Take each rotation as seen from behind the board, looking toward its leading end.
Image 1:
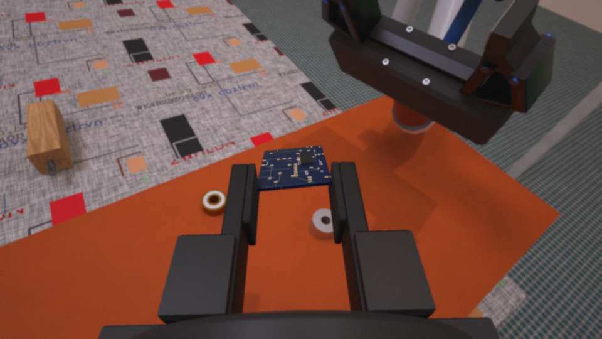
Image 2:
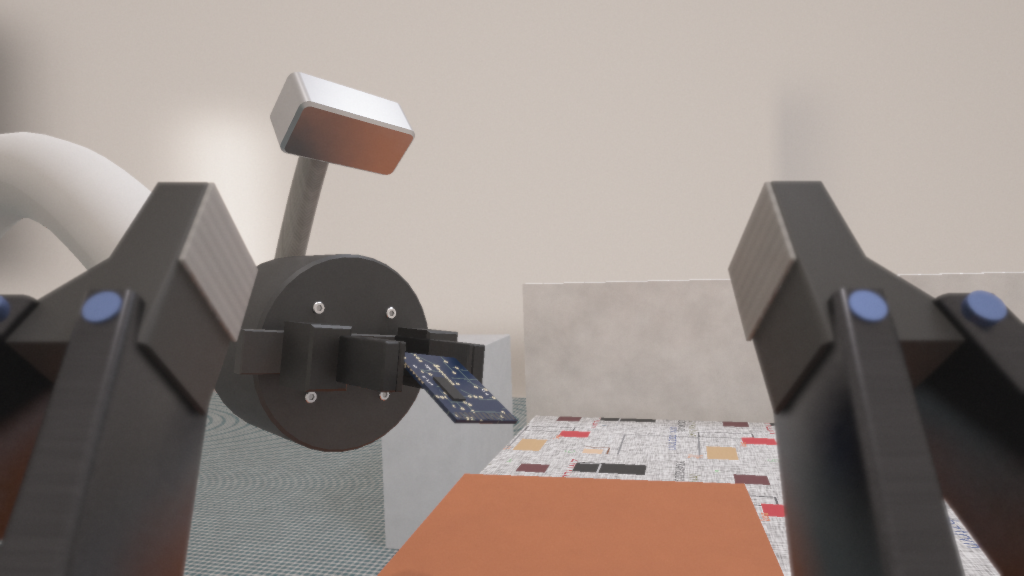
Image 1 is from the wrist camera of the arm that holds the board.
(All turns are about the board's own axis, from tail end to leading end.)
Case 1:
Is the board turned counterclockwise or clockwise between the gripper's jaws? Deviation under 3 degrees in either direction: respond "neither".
Counterclockwise
